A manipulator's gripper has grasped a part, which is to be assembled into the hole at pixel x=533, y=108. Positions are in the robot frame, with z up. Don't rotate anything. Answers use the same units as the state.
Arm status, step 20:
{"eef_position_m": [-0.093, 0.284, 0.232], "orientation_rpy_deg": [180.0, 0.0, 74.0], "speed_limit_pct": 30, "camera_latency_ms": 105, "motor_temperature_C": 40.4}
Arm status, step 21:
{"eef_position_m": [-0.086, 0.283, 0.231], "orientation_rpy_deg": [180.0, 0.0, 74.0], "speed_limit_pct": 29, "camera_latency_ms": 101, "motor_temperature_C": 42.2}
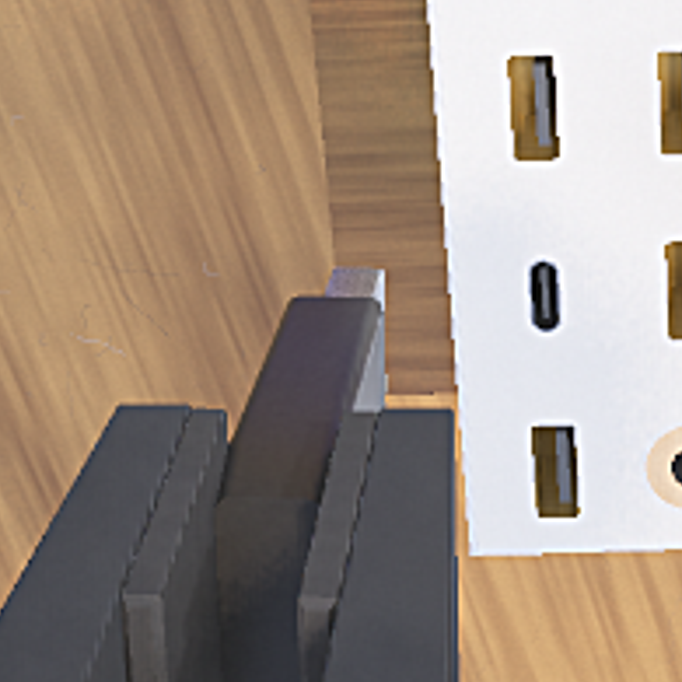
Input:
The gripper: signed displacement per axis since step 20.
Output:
[0.007, -0.001, -0.001]
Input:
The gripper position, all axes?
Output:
[-0.086, 0.283, 0.231]
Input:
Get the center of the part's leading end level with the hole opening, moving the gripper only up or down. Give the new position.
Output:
[-0.086, 0.283, 0.186]
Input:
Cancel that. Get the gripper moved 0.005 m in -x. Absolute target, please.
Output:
[-0.091, 0.283, 0.231]
